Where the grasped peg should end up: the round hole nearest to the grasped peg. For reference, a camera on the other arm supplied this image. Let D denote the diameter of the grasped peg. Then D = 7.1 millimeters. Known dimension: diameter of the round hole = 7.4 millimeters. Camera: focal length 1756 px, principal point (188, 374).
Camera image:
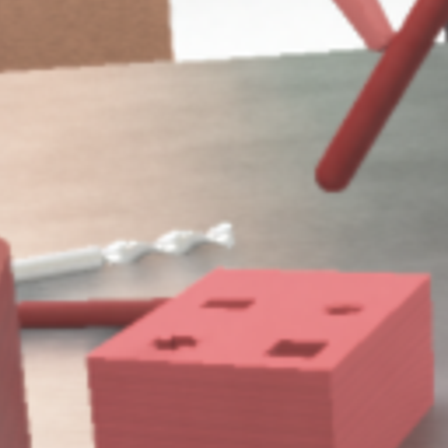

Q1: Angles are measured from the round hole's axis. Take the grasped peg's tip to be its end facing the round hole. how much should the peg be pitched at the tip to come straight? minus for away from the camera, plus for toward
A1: +10°
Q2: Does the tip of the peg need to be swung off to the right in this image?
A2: Yes.
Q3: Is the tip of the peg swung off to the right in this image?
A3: No.
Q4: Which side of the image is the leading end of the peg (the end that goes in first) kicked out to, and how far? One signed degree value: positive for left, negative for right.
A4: 32°
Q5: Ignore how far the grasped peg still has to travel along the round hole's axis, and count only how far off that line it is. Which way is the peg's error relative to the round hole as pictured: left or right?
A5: Left
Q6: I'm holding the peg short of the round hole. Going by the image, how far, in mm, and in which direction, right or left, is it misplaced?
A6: 2 mm, left
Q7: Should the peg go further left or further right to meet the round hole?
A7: right
